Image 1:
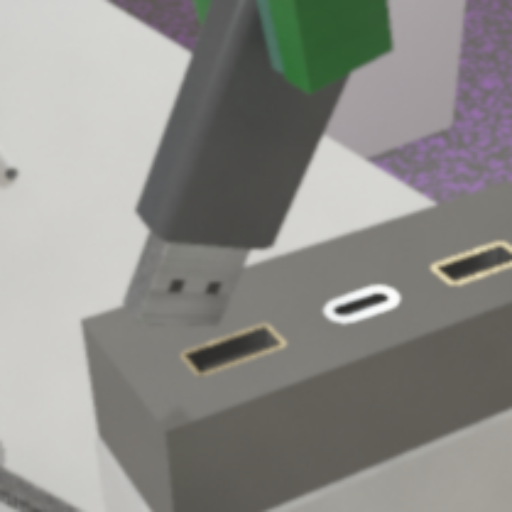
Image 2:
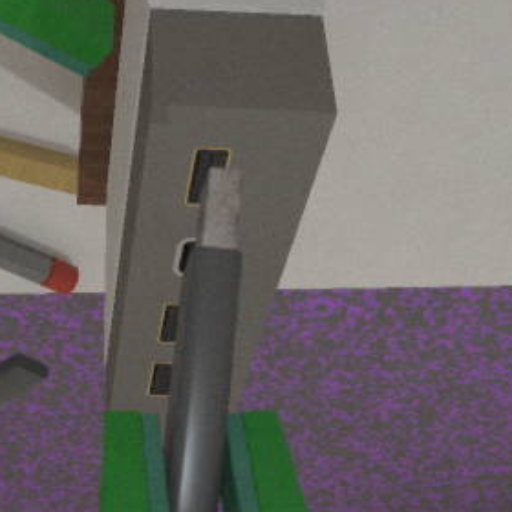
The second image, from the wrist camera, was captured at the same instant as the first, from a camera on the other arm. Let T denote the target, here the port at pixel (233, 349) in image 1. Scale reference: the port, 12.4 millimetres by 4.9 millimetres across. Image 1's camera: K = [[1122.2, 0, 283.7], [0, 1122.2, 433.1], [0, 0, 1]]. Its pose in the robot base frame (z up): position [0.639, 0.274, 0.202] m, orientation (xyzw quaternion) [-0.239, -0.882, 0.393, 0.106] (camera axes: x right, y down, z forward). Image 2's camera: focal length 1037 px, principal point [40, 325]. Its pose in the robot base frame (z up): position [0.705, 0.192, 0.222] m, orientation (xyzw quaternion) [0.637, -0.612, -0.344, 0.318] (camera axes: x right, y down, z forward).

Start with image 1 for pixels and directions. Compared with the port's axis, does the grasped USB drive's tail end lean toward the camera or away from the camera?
Away
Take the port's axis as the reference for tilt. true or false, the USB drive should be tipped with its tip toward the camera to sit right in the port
false
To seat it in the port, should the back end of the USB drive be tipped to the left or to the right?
left
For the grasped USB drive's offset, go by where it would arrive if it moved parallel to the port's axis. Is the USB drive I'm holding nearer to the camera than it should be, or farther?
It's nearer than it should be.
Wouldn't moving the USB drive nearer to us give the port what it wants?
No
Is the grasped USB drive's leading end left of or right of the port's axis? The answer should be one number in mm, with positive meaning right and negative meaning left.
-7.7
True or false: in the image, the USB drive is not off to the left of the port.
False
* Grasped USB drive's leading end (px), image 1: [170, 315]
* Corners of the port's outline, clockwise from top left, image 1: [182, 354], [265, 325], [283, 344], [199, 374]
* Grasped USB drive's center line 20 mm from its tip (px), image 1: [229, 171]
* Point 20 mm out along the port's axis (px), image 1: [228, 215]
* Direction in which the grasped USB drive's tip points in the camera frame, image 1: [-0.39, 0.77, 0.51]
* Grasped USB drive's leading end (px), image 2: [220, 181]
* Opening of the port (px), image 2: [207, 177]
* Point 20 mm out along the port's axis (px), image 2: [213, 282]
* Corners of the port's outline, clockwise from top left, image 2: [197, 148], [229, 150], [216, 204], [186, 203]
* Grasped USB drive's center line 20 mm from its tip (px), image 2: [206, 318]
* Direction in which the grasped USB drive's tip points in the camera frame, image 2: [0.13, -0.97, 0.18]
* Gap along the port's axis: 8.3 mm
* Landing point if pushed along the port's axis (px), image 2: [218, 139]
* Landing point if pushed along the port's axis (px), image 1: [175, 368]
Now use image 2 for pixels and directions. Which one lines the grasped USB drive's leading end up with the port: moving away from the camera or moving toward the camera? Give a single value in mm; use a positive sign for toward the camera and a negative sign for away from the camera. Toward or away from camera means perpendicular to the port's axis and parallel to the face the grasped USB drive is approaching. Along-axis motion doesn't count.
-8.1
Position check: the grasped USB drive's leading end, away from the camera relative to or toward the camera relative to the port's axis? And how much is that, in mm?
8.1 mm toward
